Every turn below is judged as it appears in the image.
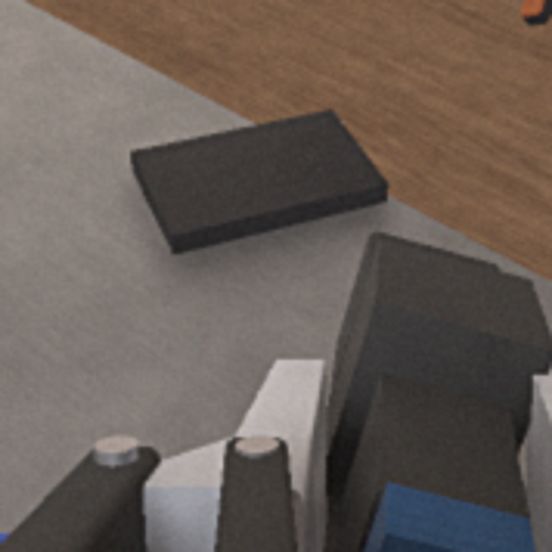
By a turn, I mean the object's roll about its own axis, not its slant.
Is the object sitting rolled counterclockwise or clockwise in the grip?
clockwise

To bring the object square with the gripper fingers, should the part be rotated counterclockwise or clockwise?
counterclockwise
